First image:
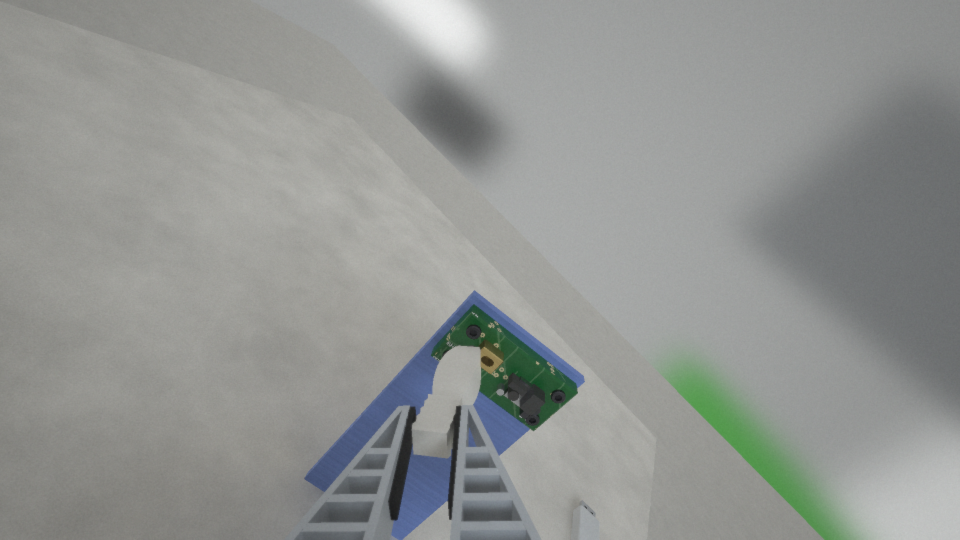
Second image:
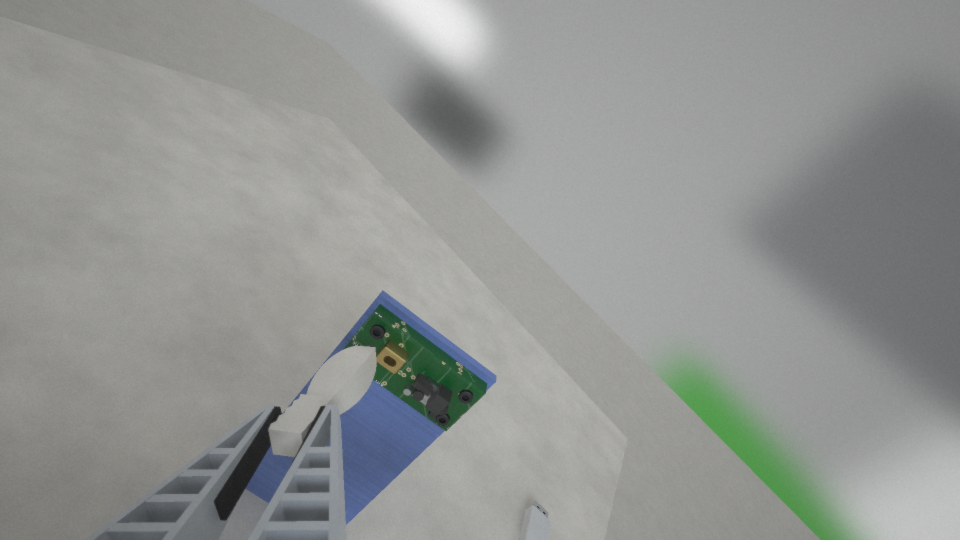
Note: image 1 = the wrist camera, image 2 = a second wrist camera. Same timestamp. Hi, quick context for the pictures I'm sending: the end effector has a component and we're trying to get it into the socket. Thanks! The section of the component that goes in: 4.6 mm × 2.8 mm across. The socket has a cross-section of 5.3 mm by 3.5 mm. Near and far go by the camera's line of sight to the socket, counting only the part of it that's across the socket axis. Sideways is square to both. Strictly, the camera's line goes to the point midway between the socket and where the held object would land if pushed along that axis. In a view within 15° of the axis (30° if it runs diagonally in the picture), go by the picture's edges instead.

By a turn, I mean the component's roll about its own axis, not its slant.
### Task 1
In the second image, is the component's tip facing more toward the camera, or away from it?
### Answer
Away
